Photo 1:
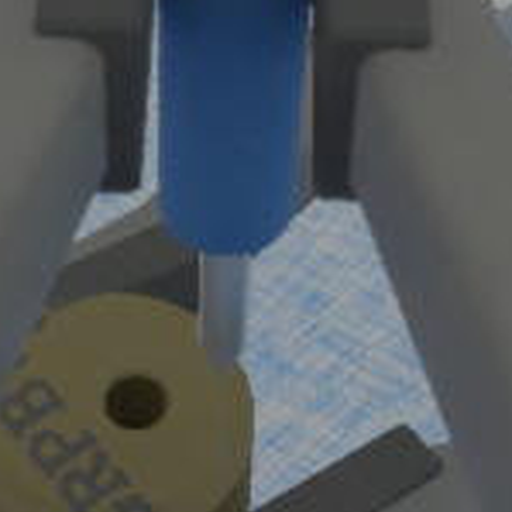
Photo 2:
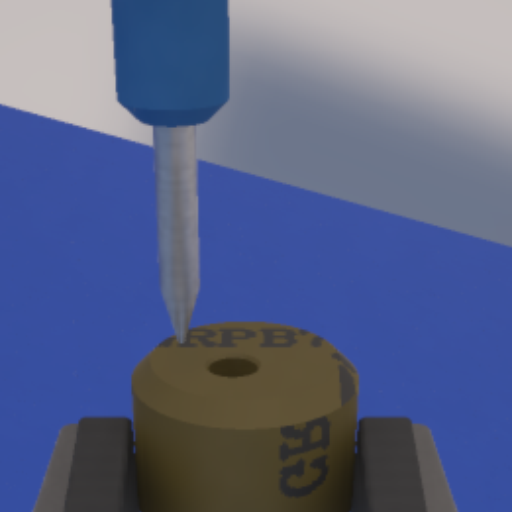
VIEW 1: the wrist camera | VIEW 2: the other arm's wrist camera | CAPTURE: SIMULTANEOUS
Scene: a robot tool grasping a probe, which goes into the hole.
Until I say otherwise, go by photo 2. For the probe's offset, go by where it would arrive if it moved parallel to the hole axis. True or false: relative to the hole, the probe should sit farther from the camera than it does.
True
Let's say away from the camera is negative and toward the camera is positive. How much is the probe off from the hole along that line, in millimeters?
+5.3 mm
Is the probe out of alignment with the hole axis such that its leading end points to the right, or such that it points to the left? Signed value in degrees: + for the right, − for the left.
0
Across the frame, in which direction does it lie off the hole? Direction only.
left
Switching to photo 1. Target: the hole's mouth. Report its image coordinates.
(135,399)
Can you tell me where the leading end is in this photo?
(221,377)
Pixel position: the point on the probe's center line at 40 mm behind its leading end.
(231,85)
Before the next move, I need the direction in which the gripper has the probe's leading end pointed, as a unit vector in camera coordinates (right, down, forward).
[-0.02, 0.72, 0.69]
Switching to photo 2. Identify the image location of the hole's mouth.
(232,365)
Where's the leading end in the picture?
(181,342)
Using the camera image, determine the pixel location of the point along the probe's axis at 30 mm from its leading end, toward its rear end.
(171,54)
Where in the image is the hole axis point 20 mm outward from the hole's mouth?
(231,195)
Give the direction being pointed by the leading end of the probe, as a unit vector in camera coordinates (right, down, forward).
[0.00, 0.86, 0.50]
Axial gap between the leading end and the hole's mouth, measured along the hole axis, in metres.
0.0053 m
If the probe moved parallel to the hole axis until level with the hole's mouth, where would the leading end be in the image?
(182,385)
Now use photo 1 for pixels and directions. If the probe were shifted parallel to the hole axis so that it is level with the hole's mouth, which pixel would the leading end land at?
(220,409)
